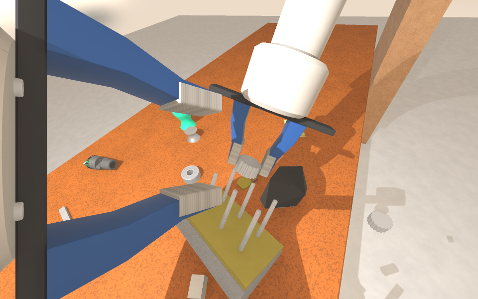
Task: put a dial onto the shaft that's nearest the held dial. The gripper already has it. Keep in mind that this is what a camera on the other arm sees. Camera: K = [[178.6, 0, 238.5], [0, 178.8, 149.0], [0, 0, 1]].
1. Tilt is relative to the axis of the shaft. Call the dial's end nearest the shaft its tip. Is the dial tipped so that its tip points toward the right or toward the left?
Its tip points toward the left.
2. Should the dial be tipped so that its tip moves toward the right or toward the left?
Its tip should move toward the right.
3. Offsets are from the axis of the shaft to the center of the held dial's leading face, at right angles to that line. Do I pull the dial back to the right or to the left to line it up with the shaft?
left
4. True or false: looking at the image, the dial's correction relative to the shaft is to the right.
False
